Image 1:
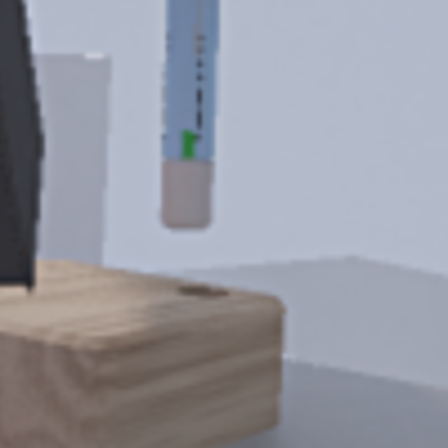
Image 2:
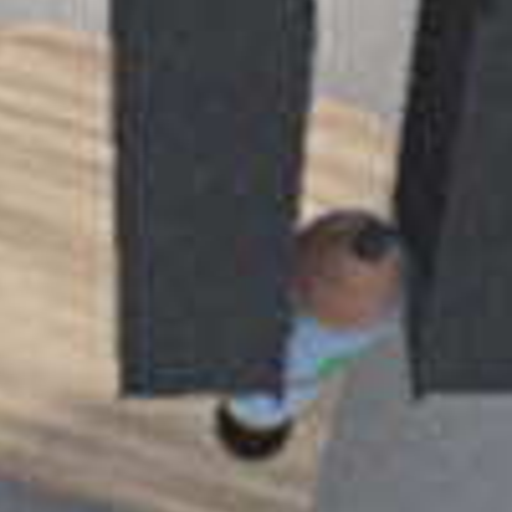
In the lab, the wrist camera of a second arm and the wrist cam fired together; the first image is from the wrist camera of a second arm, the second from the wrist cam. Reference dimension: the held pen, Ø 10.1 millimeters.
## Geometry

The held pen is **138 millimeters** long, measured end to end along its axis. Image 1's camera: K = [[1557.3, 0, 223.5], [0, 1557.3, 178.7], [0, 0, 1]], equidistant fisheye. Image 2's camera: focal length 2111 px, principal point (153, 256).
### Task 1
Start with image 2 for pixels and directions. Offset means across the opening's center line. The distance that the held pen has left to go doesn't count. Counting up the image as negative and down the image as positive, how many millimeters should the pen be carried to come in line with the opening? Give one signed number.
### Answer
+3.8 mm
